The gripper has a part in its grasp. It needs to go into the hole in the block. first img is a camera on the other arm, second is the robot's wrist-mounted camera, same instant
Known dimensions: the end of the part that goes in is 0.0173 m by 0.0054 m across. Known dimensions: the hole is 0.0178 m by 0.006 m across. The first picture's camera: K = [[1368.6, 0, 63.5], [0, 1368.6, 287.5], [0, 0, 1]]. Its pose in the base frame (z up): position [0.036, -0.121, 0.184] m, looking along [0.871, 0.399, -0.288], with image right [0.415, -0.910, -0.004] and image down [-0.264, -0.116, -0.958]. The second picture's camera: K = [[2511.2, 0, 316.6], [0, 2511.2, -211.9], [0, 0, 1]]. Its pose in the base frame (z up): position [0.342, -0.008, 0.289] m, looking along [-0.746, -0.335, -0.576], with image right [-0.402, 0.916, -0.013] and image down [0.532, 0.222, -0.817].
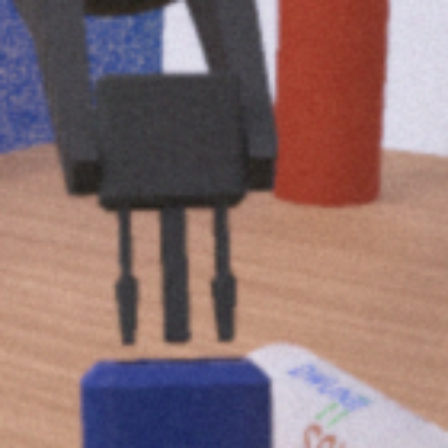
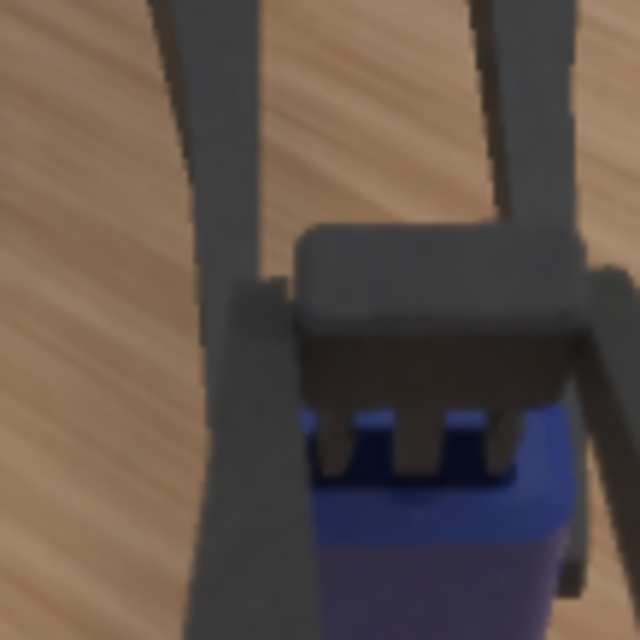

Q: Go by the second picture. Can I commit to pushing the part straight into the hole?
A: No. Swing the part's tail end 8° away from the camera, pivoting on its tip. Then slide it straight in.
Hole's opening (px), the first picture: (178, 361)
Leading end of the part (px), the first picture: (177, 343)
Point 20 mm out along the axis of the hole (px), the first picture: (175, 220)
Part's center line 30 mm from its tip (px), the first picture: (169, 135)
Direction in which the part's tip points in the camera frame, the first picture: [0.03, 1.00, -0.09]
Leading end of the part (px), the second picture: (413, 443)
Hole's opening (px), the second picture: (410, 457)
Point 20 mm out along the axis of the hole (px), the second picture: (421, 344)
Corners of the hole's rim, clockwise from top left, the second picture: (306, 426), (512, 424), (517, 489), (307, 491)
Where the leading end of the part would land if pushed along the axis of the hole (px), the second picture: (412, 456)
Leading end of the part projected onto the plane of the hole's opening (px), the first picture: (177, 361)
